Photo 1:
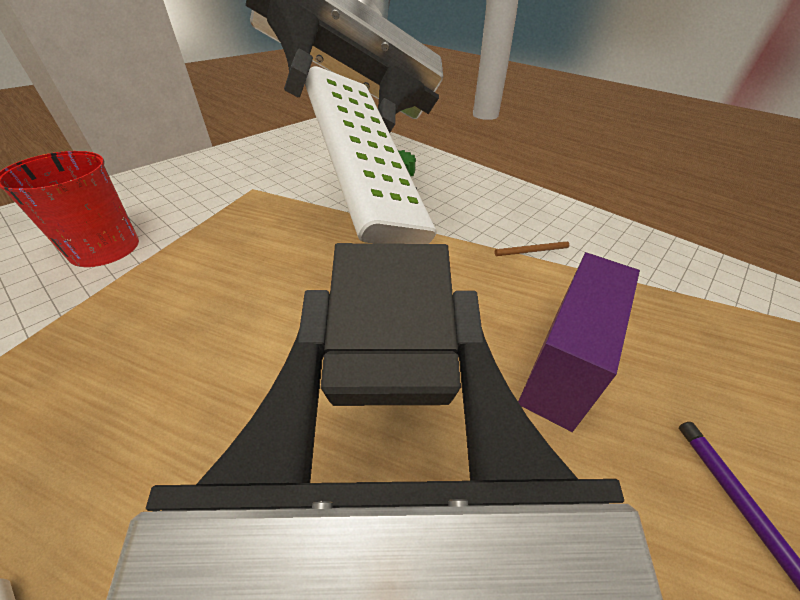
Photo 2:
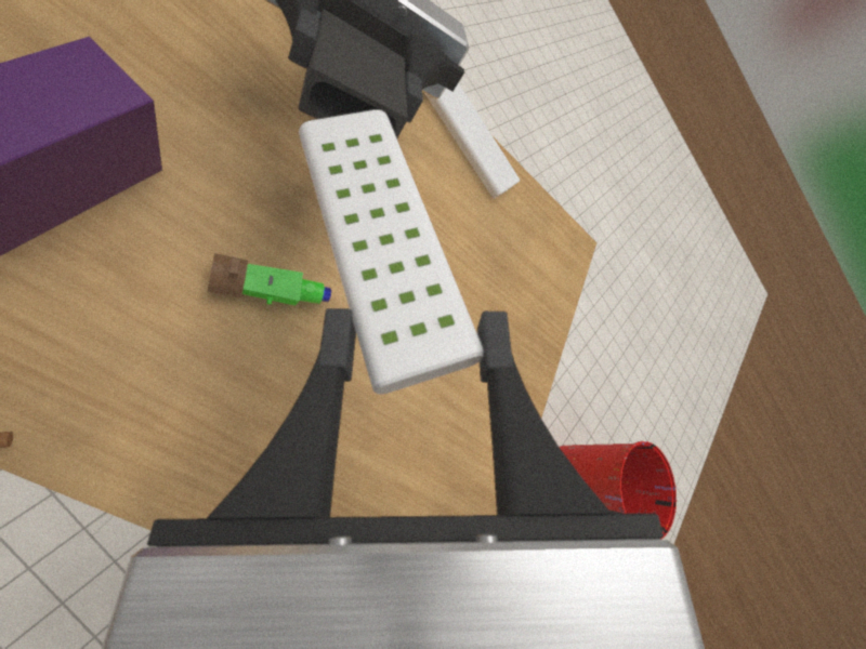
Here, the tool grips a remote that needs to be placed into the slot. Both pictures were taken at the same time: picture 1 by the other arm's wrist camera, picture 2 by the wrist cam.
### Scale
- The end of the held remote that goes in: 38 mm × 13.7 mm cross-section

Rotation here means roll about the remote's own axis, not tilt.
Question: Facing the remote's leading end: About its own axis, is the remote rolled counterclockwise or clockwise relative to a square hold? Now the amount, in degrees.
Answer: Counterclockwise, 2 degrees

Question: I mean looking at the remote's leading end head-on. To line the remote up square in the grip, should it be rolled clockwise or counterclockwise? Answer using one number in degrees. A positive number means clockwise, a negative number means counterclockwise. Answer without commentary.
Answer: 2

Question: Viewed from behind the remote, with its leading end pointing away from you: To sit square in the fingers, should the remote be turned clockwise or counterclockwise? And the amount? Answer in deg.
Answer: Counterclockwise, 2 degrees
